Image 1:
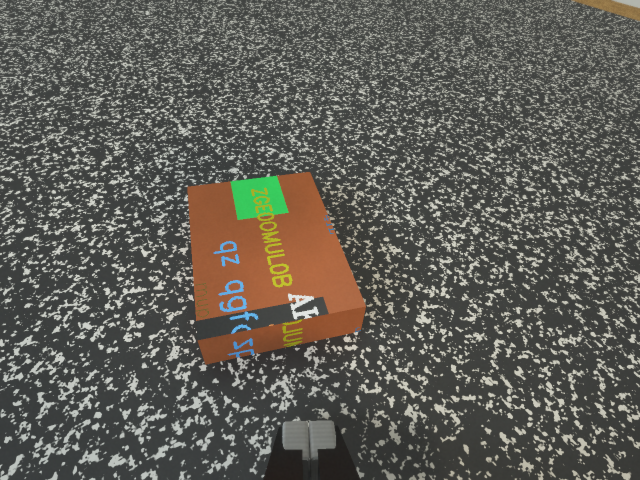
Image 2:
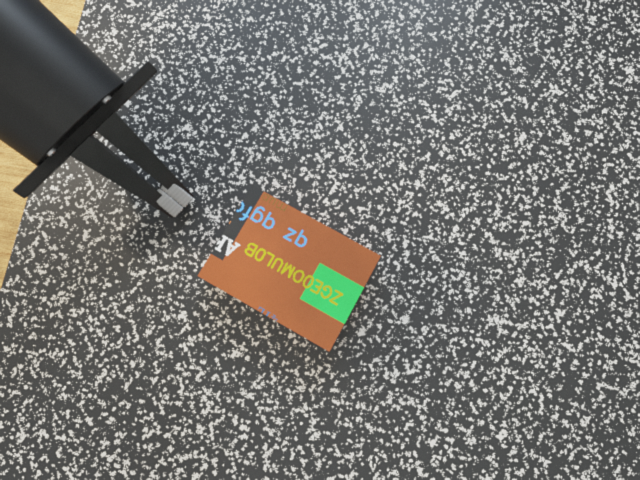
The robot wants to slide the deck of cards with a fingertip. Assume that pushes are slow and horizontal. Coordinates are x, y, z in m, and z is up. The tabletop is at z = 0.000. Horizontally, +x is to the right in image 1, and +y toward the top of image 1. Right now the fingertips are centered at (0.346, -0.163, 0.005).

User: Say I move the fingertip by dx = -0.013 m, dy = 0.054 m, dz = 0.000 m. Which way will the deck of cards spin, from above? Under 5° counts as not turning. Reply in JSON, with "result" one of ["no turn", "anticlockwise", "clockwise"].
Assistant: {"result": "no turn"}

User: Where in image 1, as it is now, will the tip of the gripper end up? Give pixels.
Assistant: (279, 290)

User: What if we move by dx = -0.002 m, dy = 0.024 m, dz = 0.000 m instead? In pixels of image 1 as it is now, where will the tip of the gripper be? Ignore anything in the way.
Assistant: (305, 359)

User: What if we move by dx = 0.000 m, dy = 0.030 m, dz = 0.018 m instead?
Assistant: (311, 315)

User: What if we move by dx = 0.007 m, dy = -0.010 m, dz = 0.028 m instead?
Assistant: (339, 435)

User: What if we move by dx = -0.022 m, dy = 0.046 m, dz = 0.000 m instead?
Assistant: (253, 305)
